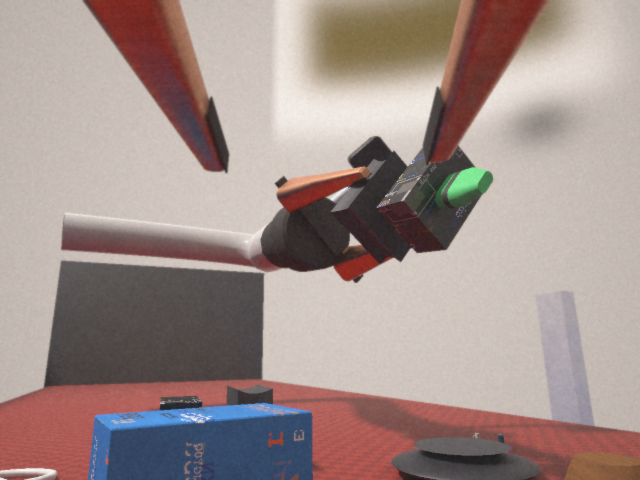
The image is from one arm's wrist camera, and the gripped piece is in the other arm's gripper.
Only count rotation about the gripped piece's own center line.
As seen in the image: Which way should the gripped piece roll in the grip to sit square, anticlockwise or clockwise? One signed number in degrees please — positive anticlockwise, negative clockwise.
-7
